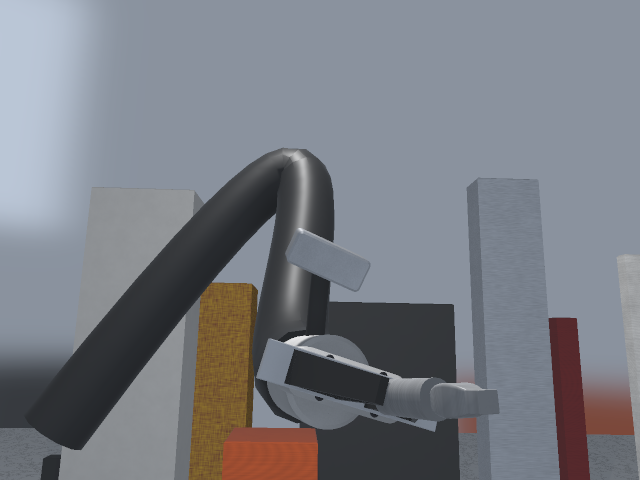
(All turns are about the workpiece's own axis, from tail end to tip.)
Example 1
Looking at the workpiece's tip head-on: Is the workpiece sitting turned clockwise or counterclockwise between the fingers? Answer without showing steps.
counterclockwise

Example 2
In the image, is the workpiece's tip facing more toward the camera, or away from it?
toward

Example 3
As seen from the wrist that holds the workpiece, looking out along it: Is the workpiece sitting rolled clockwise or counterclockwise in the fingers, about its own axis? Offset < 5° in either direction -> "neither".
clockwise
